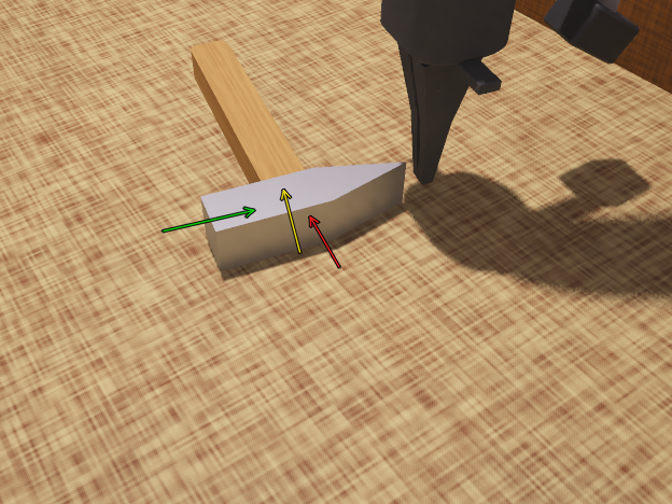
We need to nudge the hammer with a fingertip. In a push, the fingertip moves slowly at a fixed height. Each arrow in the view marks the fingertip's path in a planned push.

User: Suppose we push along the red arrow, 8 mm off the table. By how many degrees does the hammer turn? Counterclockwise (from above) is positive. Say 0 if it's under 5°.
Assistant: 8
